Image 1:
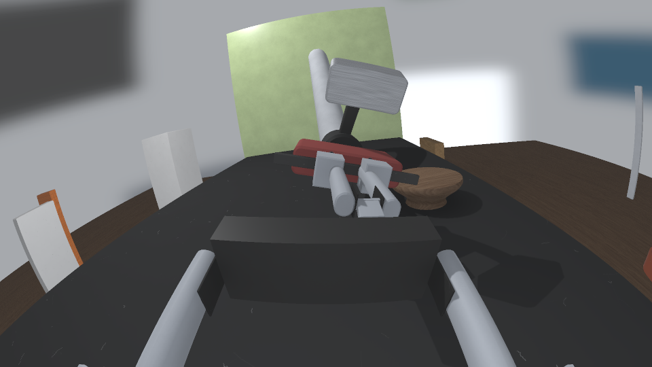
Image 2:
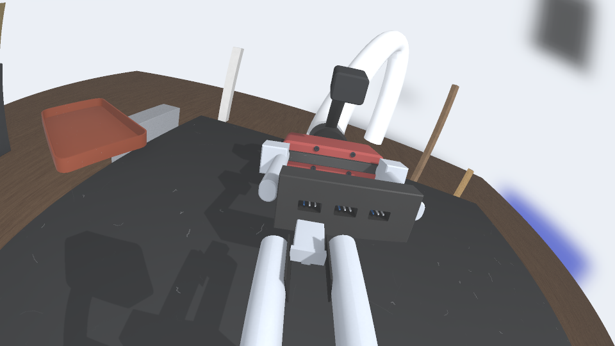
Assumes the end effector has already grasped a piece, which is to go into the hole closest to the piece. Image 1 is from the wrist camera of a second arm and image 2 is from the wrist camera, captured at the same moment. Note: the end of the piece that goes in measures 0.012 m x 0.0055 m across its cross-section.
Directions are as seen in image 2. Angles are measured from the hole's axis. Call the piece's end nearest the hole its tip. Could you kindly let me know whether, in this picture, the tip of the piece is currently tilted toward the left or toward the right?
The tip is tilted toward the right.

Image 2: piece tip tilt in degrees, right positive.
2

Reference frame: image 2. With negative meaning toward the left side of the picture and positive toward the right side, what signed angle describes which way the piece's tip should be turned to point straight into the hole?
-2°

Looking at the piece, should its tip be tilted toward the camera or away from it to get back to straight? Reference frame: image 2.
away

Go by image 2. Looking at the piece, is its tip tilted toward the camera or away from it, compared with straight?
toward

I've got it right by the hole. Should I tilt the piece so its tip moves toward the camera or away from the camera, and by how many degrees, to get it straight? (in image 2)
Tip away from the camera, 4°

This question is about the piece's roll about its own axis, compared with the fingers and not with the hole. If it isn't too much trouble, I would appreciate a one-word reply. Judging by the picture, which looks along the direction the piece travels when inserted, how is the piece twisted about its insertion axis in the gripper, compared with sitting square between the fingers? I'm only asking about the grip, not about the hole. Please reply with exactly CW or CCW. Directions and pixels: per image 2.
CW

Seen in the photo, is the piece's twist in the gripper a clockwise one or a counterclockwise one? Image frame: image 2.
It's a clockwise twist.
